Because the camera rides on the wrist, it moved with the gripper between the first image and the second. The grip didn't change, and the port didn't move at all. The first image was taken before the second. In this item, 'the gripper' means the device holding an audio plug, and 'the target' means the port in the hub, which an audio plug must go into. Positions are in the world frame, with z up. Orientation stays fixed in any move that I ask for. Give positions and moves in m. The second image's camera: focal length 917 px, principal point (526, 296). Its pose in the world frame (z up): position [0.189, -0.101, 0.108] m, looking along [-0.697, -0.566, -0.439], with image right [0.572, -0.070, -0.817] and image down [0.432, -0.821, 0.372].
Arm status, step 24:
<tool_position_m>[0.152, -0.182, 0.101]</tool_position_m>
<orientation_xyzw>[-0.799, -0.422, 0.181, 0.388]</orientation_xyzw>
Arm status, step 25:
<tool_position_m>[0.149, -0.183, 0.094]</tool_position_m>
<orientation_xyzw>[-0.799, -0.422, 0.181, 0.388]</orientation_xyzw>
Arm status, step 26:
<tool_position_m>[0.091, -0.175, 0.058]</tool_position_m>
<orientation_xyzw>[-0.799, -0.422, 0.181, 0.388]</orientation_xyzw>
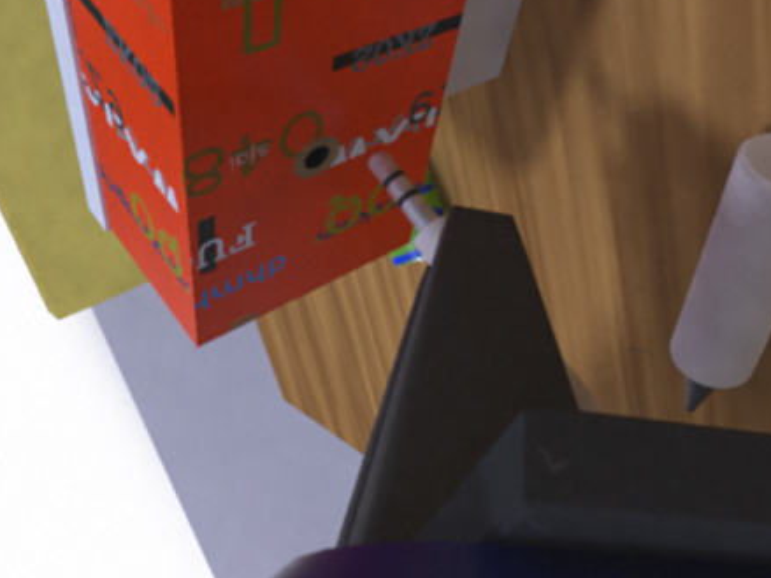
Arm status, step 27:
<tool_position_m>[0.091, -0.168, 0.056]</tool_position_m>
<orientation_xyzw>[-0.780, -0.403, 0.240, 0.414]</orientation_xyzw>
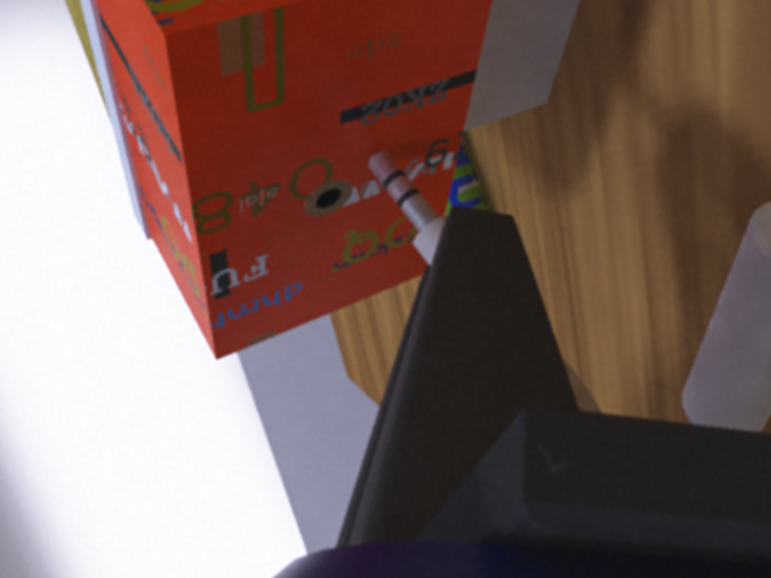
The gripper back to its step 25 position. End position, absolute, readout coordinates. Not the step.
[0.149, -0.183, 0.094]

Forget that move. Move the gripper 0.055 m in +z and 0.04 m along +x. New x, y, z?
[0.131, -0.168, 0.111]

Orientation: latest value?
[-0.780, -0.403, 0.240, 0.414]
